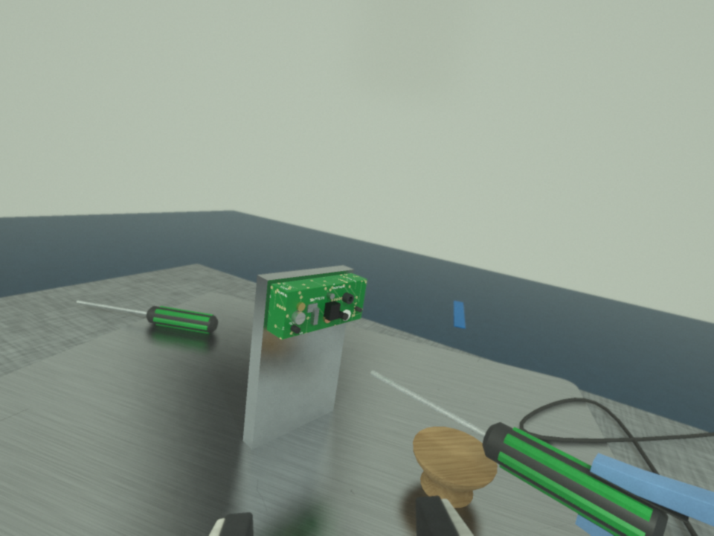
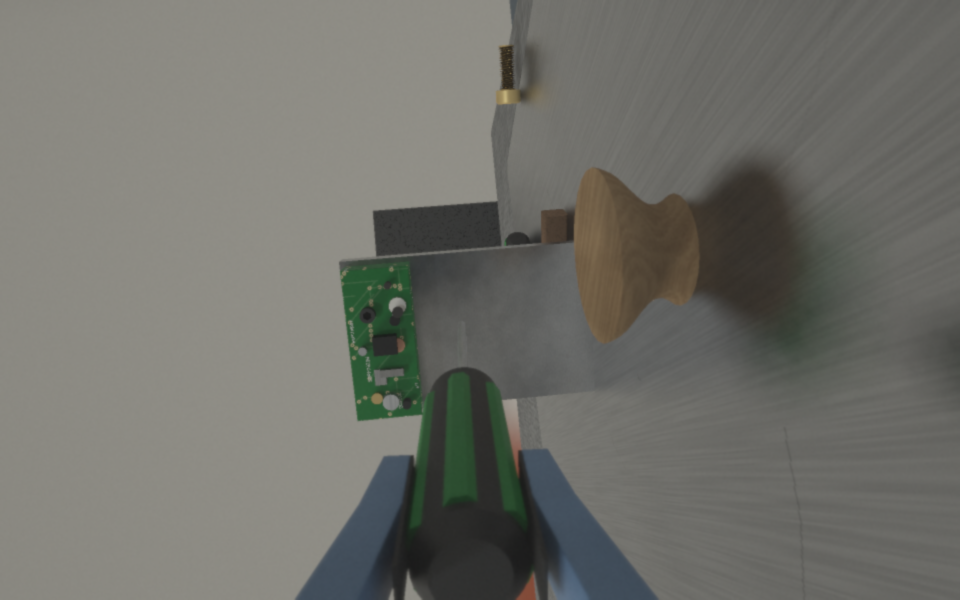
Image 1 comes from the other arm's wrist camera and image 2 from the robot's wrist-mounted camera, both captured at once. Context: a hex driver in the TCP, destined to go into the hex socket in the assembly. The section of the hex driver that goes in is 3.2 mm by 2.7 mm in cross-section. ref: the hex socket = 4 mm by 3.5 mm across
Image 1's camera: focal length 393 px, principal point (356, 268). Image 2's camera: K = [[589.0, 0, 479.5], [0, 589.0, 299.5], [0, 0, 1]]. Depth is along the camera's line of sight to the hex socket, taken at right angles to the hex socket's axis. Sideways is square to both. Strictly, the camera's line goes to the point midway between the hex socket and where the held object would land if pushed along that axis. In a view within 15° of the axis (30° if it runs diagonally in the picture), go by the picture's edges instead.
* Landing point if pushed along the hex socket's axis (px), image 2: (458, 310)
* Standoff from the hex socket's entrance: 28.0 mm
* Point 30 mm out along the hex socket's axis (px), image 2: (358, 331)
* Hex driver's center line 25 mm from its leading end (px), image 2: (462, 340)
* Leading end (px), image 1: (371, 372)
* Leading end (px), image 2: (461, 324)
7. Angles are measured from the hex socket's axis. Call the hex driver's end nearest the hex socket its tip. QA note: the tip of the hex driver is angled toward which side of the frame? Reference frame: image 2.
Right
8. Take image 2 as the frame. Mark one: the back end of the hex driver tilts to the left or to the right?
left
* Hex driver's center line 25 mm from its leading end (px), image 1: (402, 389)
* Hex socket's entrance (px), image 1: (350, 299)
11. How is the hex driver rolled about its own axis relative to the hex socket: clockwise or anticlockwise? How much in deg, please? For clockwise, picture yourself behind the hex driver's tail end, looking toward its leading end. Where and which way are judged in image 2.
Hard to tell from this view: probably between 20 degrees clockwise and 13 degrees anticlockwise. I'd look again from closer, or from another side.
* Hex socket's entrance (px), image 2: (367, 316)
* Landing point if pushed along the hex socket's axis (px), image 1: (341, 354)
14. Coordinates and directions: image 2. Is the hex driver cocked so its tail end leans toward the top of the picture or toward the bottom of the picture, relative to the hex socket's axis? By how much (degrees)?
1 degree down
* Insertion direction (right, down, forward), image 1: [-0.72, -0.27, 0.64]
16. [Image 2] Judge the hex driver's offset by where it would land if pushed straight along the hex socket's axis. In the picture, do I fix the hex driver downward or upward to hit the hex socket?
Fix it downward in the picture.
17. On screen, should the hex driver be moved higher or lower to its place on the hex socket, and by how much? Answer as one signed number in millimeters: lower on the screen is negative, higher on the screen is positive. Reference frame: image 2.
-1.9 mm
